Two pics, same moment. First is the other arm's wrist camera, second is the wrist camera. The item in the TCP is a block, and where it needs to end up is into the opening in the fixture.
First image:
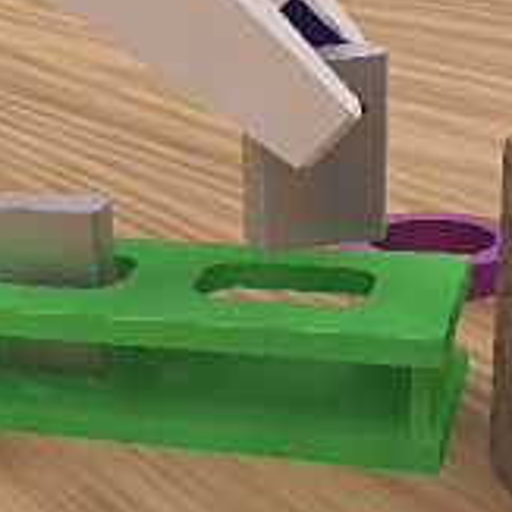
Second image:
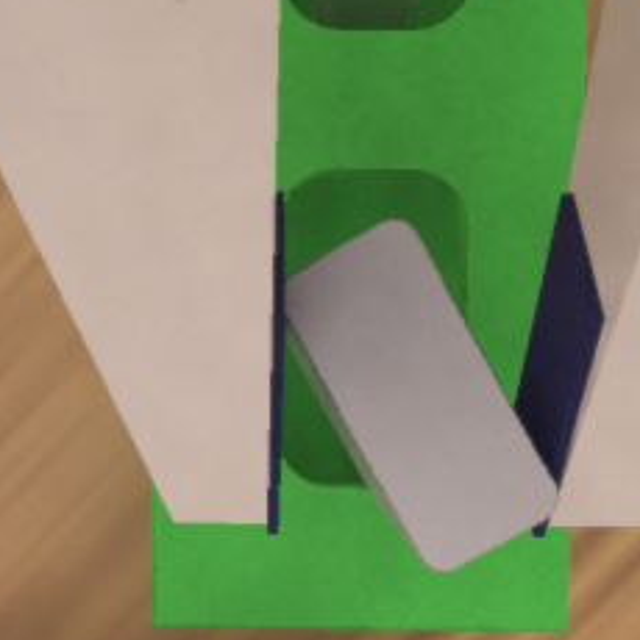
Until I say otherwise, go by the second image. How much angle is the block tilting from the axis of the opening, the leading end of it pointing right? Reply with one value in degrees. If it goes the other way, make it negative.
0
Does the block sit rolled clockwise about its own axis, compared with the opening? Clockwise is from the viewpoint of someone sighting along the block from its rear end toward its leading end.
No
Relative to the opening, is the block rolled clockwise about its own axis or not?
No
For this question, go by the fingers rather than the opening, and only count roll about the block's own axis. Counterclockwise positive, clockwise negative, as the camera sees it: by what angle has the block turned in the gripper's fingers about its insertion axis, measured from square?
30°
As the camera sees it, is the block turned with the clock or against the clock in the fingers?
against
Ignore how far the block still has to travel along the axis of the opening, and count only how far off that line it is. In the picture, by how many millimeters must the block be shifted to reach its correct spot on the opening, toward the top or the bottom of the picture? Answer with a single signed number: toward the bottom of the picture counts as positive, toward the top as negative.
-5.0 mm
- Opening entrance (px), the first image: (284, 282)
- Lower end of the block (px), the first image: (314, 237)
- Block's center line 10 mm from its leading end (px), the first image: (313, 178)
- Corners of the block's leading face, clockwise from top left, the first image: (241, 236), (367, 221), (388, 238), (258, 254)
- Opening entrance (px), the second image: (370, 330)
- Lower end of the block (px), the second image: (376, 386)
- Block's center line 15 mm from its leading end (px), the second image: (394, 391)
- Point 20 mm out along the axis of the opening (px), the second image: (393, 325)
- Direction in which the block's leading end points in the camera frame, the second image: [0.01, -0.09, 1.00]
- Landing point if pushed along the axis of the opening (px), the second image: (368, 384)
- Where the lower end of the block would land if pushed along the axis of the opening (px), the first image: (314, 284)
